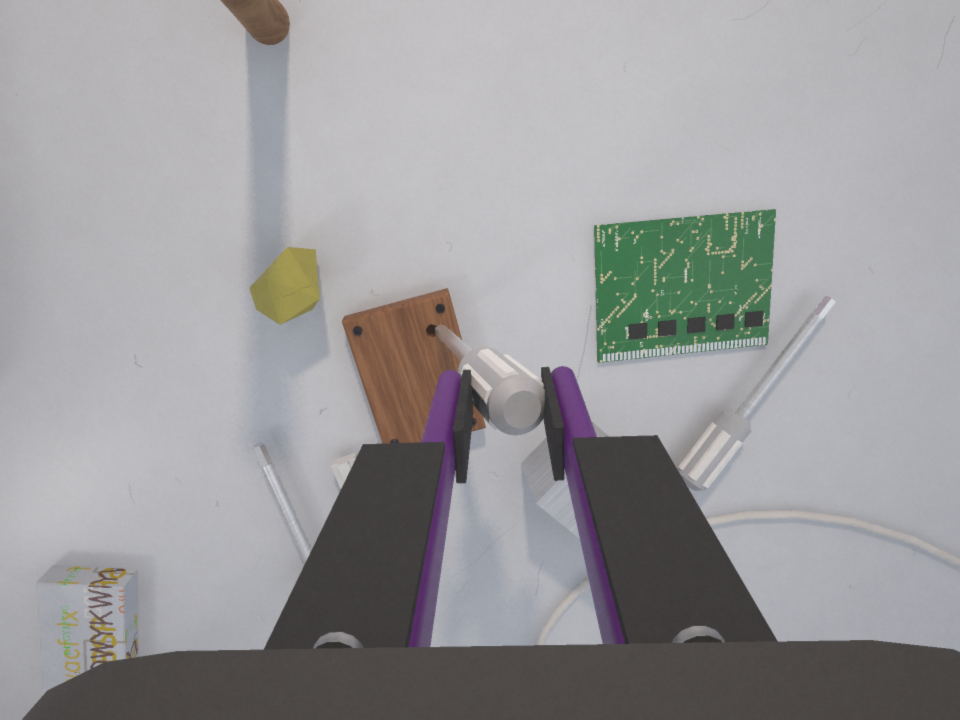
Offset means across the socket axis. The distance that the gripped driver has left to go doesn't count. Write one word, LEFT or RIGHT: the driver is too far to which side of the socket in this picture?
RIGHT
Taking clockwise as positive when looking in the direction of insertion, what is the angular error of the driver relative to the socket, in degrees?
11.5°
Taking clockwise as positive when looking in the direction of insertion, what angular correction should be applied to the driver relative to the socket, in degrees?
-11.5°
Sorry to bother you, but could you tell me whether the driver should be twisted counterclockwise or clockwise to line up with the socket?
Counterclockwise
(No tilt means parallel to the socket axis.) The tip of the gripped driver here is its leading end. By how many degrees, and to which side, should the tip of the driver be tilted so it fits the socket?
8.7° to the right
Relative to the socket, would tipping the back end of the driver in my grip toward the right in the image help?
No
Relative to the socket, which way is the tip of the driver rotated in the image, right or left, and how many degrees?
Left, 8.7 degrees
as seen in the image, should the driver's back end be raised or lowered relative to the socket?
it should be lowered.
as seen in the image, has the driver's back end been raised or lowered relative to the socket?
it's been raised.
